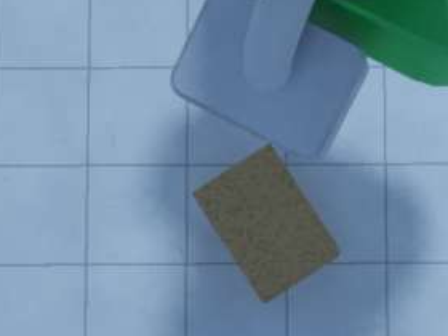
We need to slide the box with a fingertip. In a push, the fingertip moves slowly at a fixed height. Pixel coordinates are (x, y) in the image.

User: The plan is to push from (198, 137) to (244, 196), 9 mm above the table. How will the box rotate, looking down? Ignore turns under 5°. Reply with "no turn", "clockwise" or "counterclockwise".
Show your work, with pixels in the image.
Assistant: In the image, it goes mostly down.
The center of mass is at (267, 225).
The push's line passes through the center of mass.
Pushing down, through the center of mass, slides it with almost no turn.
Answer: no turn
